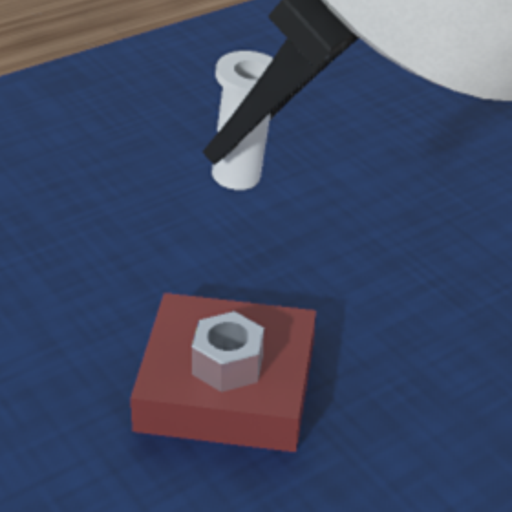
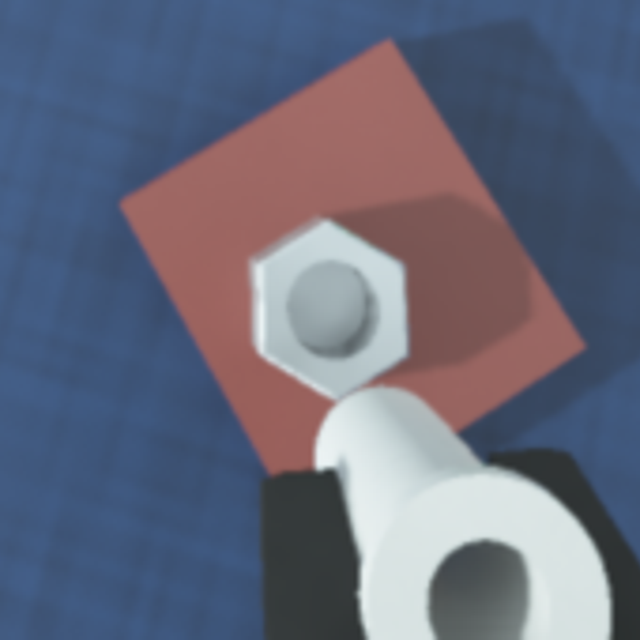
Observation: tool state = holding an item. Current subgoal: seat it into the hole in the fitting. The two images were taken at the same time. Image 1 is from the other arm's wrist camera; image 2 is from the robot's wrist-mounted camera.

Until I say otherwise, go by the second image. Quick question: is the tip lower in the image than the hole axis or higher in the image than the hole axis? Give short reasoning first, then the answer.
Tip at (384, 459), hole at (333, 309)
Gap along the axis ≈ 64.2 mm
Pushed straight in, it lands at (298, 358)
Its miss has a component of 49.2 px down in the image
Scale that way ≈ 8.05 px/mm
Offset = 49.2 / 8.05 = 6.1 mm
Answer: lower

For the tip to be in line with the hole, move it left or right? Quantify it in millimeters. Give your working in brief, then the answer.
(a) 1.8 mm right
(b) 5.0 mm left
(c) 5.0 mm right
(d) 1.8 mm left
Tip at (384, 459), hole at (333, 309)
Gap along the axis ≈ 64.2 mm
Pushed straight in, it lands at (298, 358)
Its miss has a component of 37.1 px left
Scale that way ≈ 7.48 px/mm
Offset = 37.1 / 7.48 = 5.0 mm
Answer: c

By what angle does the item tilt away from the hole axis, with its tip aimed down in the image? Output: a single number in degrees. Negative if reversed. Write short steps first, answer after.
Tip at (384, 459)
30 mm back along its center line: (482, 598)
If it were straight, that would be at (461, 550)
The difference has a component of 48.6 px down in the image
At about 16.39 px/mm, that's 48.6 / 16.39 = 3.0 mm
Its rear end leans asin(3.0 / 30) = 6° that way, so its tip points up in the image
Answer: -6

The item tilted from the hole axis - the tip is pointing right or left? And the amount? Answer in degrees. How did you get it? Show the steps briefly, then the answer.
Tip at (384, 459)
30 mm back along its center line: (482, 598)
If it were straight, that would be at (461, 550)
The difference has a component of 18.1 px right
At about 14.6 px/mm, that's 18.1 / 14.6 = 1.2 mm
Its rear end leans asin(1.2 / 30) = 2° that way, so its tip points left
Answer: 2° left
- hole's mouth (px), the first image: (228, 336)
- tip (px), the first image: (236, 174)
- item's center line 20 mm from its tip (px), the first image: (245, 109)
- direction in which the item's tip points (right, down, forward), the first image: [-0.14, 0.74, 0.66]
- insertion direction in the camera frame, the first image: [-0.03, 0.77, 0.64]
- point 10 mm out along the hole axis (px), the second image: (344, 318)
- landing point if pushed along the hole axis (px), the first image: (233, 354)

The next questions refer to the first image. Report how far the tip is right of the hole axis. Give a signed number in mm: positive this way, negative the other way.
1.6
